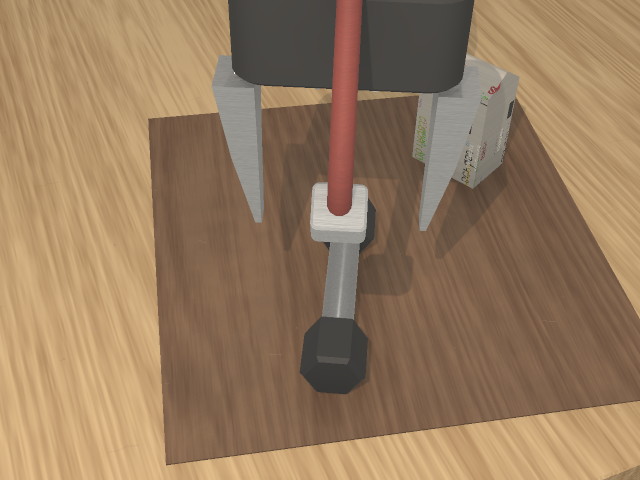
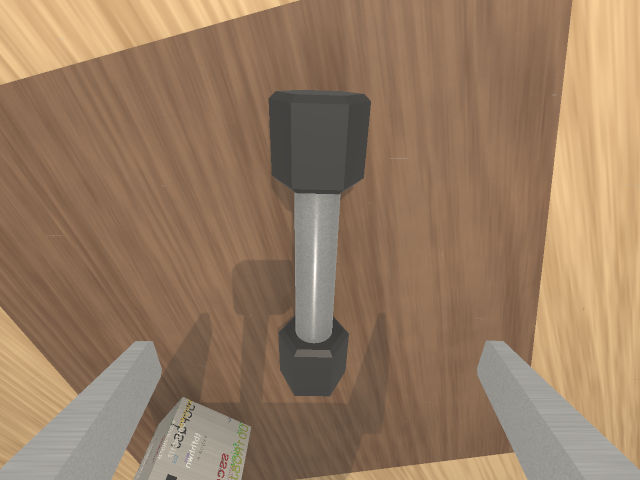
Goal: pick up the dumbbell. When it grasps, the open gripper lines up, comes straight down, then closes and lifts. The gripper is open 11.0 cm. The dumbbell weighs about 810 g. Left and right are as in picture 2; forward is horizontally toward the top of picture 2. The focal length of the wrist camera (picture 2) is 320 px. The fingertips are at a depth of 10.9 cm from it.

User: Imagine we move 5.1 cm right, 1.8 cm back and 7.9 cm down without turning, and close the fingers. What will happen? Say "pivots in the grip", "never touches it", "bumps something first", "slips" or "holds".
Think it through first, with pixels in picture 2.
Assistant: Open fingertips: (313, 270) and (501, 270)
Their height above the table: 2.2 cm
Way in: a finger hits the dumbbell at (313, 289).
Answer: bumps something first

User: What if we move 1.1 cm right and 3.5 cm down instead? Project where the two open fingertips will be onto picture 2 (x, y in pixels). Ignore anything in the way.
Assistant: (219, 291) and (470, 291)

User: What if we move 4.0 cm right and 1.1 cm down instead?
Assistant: (278, 331) and (575, 331)

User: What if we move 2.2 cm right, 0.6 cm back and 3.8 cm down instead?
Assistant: (247, 299) and (490, 299)

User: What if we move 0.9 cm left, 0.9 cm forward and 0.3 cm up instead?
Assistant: (117, 342) and (463, 342)

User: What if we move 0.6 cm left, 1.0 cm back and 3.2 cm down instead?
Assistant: (181, 315) and (430, 314)

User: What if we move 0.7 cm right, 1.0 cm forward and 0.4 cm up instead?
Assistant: (166, 343) and (516, 342)

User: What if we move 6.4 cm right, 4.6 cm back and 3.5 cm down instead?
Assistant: (338, 366) and (557, 366)
